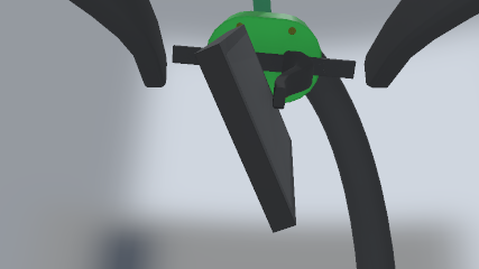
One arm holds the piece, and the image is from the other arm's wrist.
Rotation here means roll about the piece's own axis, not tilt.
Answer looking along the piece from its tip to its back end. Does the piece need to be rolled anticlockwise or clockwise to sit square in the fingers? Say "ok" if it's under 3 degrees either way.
Clockwise

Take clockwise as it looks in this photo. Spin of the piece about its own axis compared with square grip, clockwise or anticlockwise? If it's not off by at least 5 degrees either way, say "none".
Anticlockwise

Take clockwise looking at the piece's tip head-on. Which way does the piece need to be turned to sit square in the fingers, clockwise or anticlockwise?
Clockwise

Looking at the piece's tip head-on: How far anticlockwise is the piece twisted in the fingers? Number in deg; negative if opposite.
28
